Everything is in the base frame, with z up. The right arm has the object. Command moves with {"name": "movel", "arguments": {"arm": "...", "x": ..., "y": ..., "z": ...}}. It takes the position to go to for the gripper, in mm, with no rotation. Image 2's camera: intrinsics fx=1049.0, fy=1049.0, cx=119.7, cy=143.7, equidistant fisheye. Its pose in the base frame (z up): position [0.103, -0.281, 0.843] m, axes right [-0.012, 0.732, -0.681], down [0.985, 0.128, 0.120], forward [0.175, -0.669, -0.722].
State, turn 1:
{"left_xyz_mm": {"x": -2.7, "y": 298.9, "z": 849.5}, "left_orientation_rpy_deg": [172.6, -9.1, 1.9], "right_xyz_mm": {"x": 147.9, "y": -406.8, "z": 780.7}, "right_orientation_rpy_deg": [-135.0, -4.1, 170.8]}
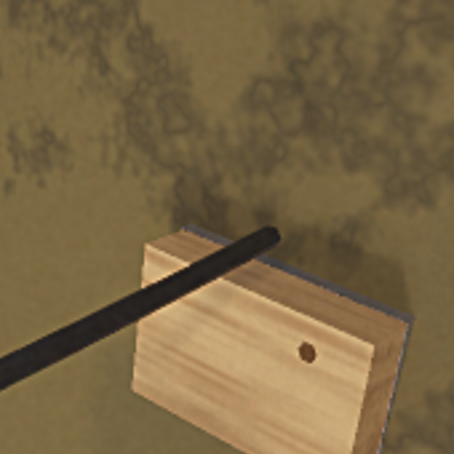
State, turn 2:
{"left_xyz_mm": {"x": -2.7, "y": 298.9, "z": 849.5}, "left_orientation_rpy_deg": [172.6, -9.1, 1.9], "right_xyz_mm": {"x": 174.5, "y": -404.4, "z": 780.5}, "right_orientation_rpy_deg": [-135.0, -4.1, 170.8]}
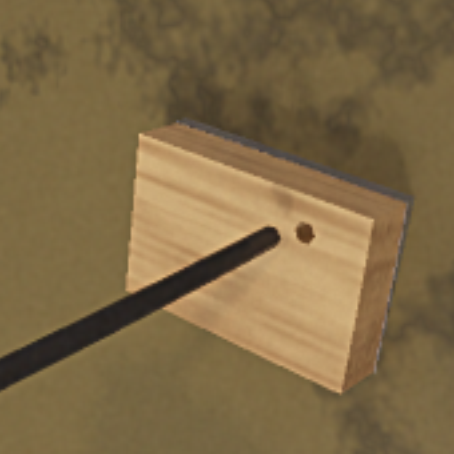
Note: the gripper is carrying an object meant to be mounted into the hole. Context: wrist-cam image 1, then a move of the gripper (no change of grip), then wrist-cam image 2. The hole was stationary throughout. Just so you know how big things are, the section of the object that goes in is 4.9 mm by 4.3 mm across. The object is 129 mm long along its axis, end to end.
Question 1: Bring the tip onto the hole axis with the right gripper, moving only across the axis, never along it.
{"name": "movel", "arguments": {"arm": "right", "x": 175.1, "y": -401.0, "z": 780.5}}
